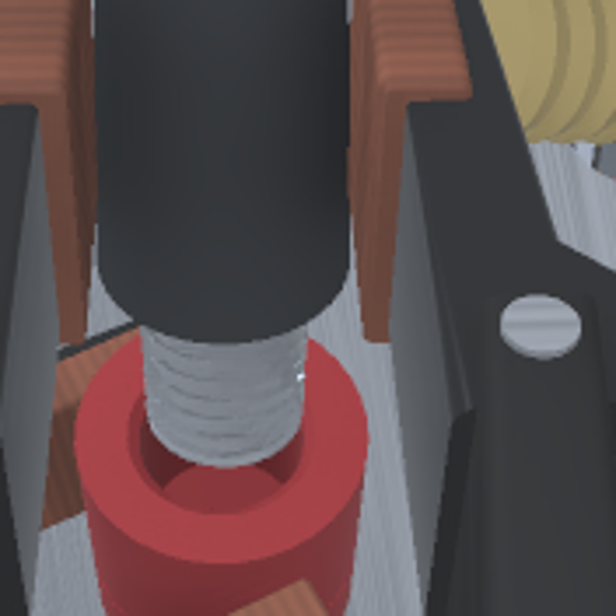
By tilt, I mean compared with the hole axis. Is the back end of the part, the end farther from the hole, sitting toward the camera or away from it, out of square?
Away from it
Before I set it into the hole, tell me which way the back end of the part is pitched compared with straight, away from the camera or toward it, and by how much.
Away from the camera by 11°
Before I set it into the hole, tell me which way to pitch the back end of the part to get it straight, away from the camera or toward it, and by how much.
Toward the camera by 11°
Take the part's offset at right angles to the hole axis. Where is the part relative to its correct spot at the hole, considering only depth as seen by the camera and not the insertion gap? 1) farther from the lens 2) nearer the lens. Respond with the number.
2
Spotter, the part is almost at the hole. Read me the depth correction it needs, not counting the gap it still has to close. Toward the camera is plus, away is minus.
-3 mm
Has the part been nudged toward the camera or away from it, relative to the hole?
Toward it
